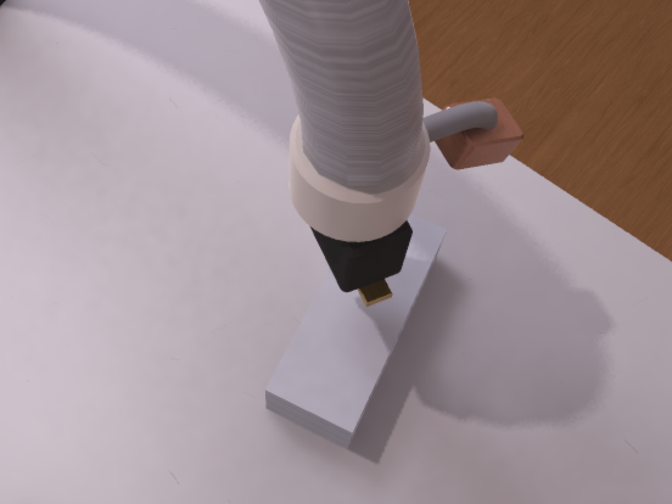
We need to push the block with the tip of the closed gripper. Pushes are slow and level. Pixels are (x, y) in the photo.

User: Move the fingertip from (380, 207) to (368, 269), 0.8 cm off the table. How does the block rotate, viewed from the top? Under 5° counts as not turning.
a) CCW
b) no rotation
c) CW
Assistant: b
